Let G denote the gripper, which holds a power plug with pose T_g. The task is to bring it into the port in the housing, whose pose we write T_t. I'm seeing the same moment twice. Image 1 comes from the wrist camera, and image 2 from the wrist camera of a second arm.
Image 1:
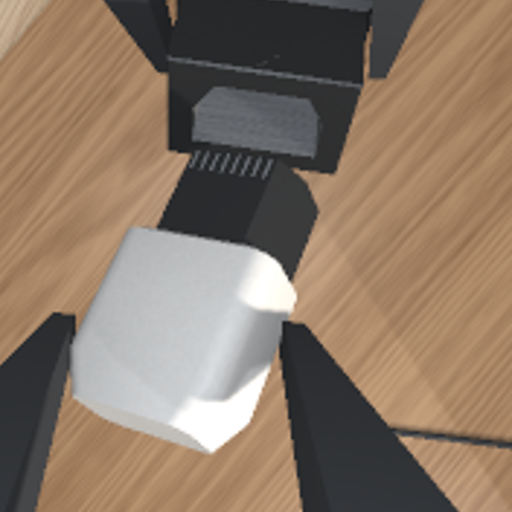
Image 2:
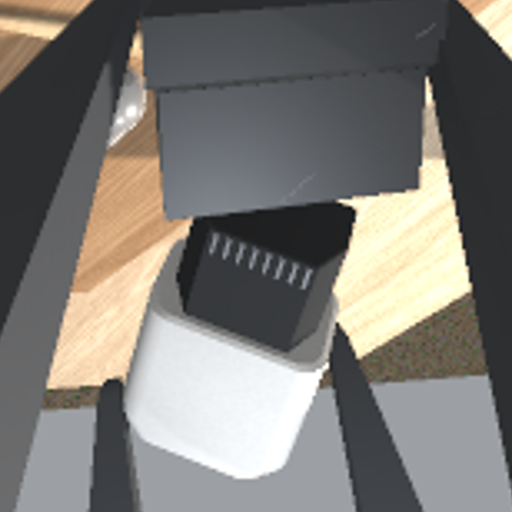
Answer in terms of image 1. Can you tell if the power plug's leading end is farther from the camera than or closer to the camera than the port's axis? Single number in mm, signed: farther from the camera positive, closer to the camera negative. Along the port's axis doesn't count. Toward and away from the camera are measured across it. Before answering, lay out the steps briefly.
Image 1: tip at [249, 177], port at [257, 121]
Image 2: tip at [276, 213], port at [279, 152]
Let g be the gap along the axis, d the offset away from image 1's camera, and s the offset to the right in image 1
s ≈ 0.0 mm
In image 1 it looks 9.3 mm out along the axis: 0.75 g + 0.66 d = 9.3
In image 2 it looks 8.1 mm out along the axis: 0.84 g - 0.54 d - 0.09 s = 8.1
Solving: g = 10.8 mm, d = 1.8 mm
=> +1.8

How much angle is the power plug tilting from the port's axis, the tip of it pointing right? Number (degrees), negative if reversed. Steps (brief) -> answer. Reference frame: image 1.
Tip at [249, 177]
30 mm back along its center line: [179, 338]
If it were straight, that would be at [226, 340]
The difference has a component of 48.1 px left
At about 6.73 px/mm, that's 48.1 / 6.73 = 7.1 mm
Its rear end leans asin(7.1 / 30) = 14° that way, so its tip points right
=> +14

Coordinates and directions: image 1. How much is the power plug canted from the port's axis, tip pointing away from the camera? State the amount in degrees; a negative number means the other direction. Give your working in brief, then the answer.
If it were straight, the power plug would be seen about 53° from end-on
It's seen about 62° from end-on
Its rear end leans 62 - 53 = 9° farther from the camera, so its tip points closer to the camera
=> -9

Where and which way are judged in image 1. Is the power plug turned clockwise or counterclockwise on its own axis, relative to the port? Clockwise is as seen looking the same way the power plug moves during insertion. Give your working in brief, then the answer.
Across its tip, its midline runs from [193, 170] to [309, 186]
Matched to the port, that would run from [188, 155] to [311, 200]
So it's rolled about 23° counterclockwise
=> counterclockwise

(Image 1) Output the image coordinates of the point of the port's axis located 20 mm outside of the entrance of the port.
[244, 217]

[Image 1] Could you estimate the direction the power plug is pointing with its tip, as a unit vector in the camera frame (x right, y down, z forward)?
[0.36, -0.85, 0.37]

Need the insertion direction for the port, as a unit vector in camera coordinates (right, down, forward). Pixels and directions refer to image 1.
[0.12, -0.85, 0.51]

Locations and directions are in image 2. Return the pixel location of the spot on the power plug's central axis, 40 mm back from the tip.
[210, 406]

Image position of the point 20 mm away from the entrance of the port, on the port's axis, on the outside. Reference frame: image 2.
[279, 276]

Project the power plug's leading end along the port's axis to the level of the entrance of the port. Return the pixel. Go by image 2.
[276, 145]

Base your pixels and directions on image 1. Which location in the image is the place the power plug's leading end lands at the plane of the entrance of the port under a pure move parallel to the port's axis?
[256, 128]
